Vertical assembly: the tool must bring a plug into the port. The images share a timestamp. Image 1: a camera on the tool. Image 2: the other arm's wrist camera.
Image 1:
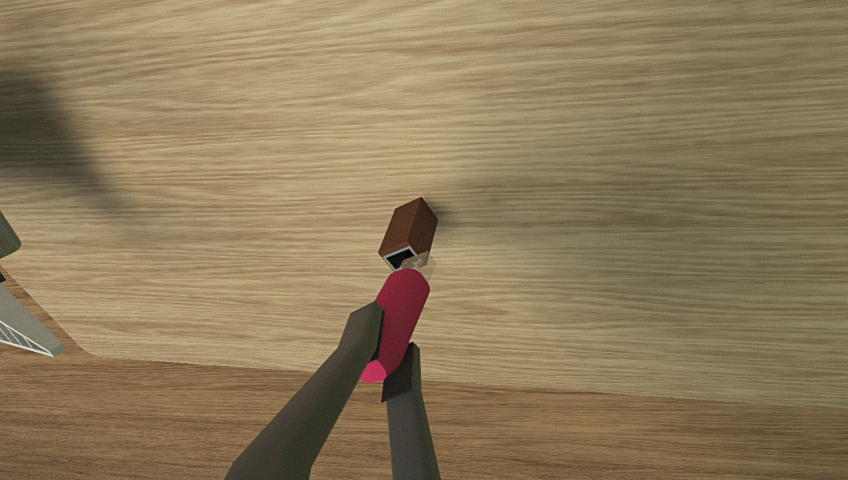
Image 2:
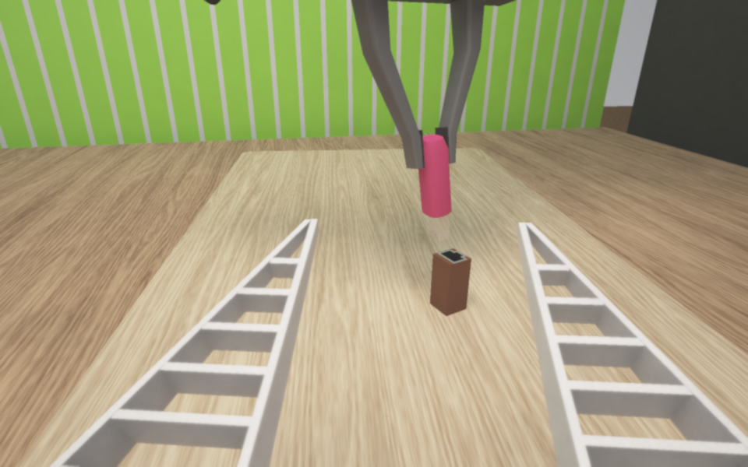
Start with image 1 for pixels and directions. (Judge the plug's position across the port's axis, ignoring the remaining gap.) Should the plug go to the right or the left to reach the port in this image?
The left
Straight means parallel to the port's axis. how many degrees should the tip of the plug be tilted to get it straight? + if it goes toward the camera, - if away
+6°
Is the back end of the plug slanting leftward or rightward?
It slants leftward.
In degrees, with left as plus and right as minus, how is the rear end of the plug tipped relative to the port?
+7°
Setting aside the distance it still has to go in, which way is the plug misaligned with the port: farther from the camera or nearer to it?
Nearer
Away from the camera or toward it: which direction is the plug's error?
Toward the camera.
